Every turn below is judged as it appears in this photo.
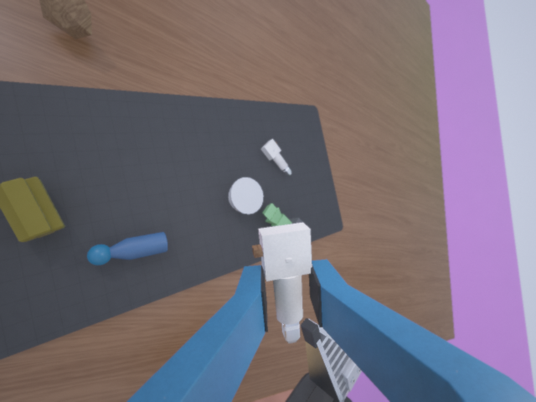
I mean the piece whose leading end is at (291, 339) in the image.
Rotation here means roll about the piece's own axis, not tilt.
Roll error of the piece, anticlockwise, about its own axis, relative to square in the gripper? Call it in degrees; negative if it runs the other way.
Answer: 10
